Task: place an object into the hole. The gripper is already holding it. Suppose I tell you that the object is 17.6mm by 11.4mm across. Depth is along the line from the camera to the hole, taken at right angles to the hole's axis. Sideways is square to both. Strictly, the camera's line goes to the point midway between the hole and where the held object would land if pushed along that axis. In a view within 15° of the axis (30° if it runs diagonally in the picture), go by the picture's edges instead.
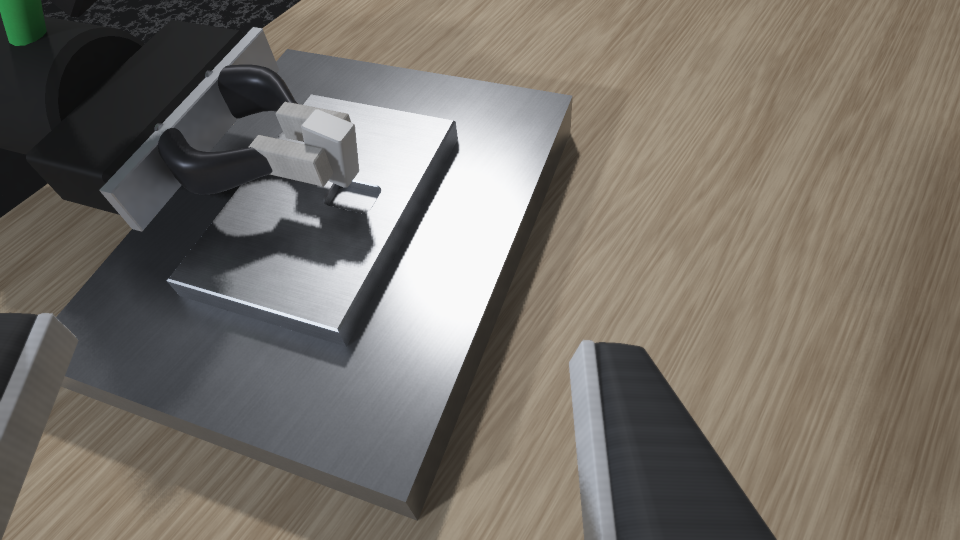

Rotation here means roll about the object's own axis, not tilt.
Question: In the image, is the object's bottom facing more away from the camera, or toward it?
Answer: away
